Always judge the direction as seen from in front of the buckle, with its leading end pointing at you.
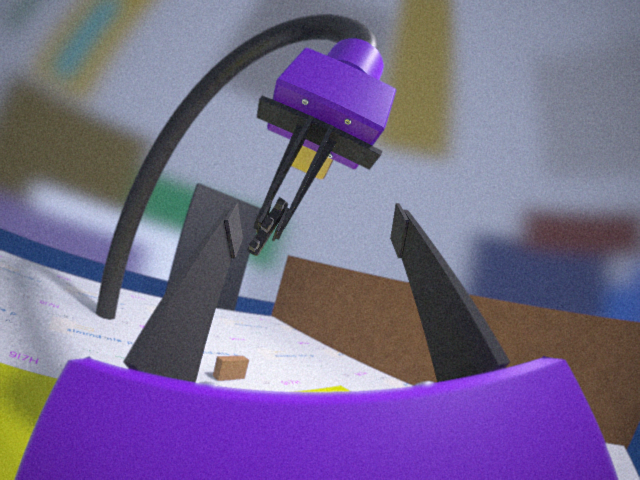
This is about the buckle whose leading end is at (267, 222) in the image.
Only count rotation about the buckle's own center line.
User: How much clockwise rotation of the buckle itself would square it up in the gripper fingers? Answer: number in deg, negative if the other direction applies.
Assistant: -7
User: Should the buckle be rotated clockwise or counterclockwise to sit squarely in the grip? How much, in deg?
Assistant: 7° counterclockwise
